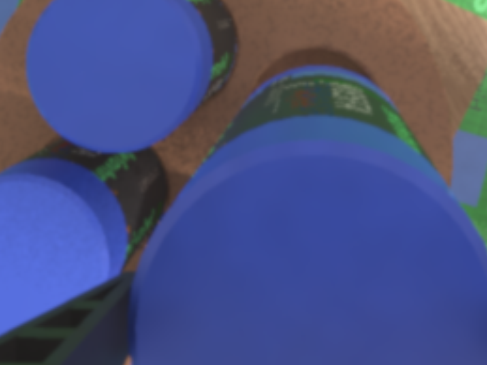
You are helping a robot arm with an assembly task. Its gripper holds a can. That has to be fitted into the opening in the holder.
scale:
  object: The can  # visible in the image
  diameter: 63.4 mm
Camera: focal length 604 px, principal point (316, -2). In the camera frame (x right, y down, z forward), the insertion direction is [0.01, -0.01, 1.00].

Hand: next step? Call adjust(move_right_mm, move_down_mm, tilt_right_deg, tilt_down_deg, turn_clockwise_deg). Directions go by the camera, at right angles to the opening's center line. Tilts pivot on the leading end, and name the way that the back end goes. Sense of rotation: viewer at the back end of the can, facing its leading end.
adjust(-2.2, 2.6, 0, 0, 0)

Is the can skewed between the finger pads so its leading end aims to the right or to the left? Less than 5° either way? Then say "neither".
neither

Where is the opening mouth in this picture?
(314, 115)

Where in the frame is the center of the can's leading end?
(318, 155)

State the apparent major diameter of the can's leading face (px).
170 px

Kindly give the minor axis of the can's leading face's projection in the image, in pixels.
168 px

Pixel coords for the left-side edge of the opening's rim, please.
(247, 115)

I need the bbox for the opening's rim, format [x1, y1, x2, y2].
[247, 48, 381, 182]

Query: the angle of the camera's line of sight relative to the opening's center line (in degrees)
12°

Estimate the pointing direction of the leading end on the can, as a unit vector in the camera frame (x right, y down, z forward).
[0.01, 0.00, 1.00]

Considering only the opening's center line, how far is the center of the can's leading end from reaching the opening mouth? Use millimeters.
Unclear when looking along the axis: probably 68 to 99 mm. A side view would settle it.

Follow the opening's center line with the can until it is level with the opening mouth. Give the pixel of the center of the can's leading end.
(319, 110)

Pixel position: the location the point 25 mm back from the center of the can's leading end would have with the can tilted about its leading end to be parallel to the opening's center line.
(318, 177)
